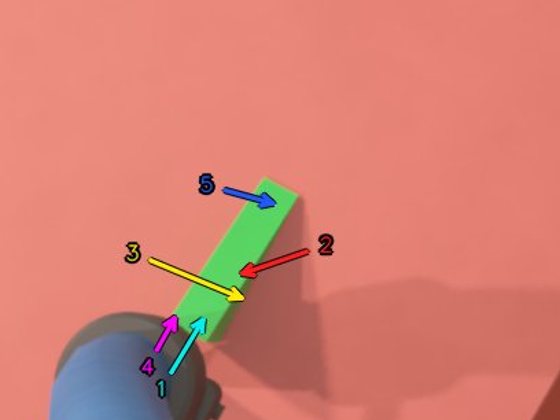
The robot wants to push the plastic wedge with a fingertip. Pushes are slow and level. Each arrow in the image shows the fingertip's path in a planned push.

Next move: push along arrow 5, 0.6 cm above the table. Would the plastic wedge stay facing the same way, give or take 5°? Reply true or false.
false
